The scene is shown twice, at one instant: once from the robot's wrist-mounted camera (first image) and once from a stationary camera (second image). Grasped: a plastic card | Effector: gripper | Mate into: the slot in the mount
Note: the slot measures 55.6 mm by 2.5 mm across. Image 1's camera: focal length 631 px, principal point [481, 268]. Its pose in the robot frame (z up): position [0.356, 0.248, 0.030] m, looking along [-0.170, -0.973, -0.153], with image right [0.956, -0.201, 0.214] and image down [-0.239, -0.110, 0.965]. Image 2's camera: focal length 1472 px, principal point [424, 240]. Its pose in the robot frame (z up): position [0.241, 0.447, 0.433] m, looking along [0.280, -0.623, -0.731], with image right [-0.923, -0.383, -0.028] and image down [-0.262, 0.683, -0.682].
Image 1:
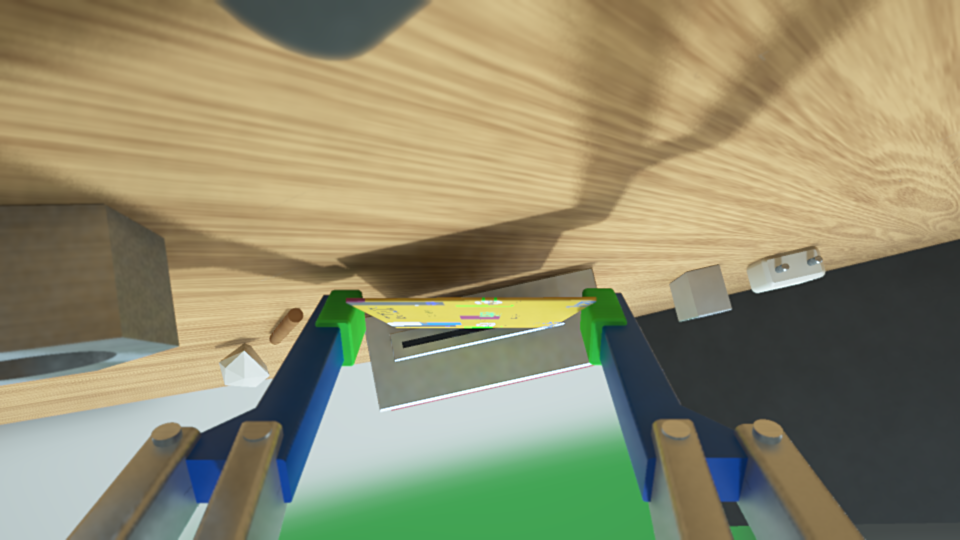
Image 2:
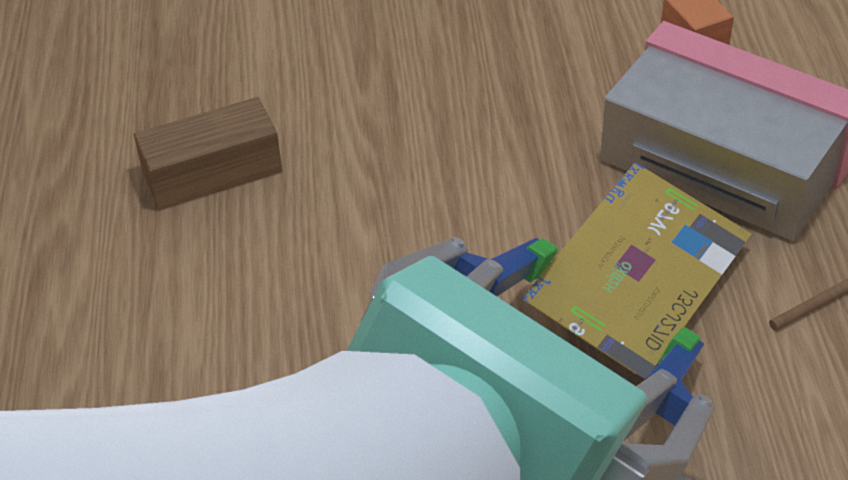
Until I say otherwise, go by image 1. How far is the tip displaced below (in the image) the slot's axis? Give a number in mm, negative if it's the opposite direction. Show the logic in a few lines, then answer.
Tip at [474, 326], slot at [477, 328]
Gap along the axis ≈ 9.3 mm
Pushed straight in, it lands at [474, 328]
Its miss has a component of 0.6 px toward the top of the picture
Scale that way ≈ 2.75 px/mm
Offset = 0.6 / 2.75 = 0.2 mm
Answer: -0.2
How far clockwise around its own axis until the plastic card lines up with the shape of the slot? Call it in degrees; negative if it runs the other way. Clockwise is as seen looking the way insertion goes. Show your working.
Across its tip, its midline runs from [401, 326] to [547, 326]
Matched to the slot, that would run from [402, 342] to [545, 310]
So it's rolled about 12° clockwise
Answer: -12
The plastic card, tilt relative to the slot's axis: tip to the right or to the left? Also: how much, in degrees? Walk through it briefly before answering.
Tip at [474, 326]
50 mm back along its center line: [472, 314]
If it were straight, that would be at [471, 314]
The difference has a component of 1.9 px to the right
At about 3.68 px/mm, that's 1.9 / 3.68 = 0.5 mm
Its tail end leans asin(0.5 / 50) = 1° that way, so its tip points to the left
Answer: Left, 1°
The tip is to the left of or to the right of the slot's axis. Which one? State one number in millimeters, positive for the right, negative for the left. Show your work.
Tip at [474, 326], slot at [477, 328]
Gap along the axis ≈ 9.3 mm
Pushed straight in, it lands at [474, 328]
Its miss has a component of 2.1 px to the left
Scale that way ≈ 2.74 px/mm
Offset = 2.1 / 2.74 = 0.8 mm
Answer: -0.8
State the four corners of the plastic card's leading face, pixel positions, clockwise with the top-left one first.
[401, 325], [547, 324], [547, 327], [401, 328]
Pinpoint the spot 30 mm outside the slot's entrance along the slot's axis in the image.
[475, 322]
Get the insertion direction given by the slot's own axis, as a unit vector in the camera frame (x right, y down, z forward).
[0.01, 0.16, 0.99]
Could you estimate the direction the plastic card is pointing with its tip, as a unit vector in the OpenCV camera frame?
[0.00, 0.16, 0.99]
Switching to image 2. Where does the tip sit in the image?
[692, 197]
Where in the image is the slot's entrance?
[701, 182]
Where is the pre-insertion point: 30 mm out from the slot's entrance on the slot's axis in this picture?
[666, 228]
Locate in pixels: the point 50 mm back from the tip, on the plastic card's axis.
[630, 277]
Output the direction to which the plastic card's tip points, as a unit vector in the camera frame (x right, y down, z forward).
[0.57, -0.61, 0.55]
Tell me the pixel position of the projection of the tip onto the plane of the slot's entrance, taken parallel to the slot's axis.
[703, 183]
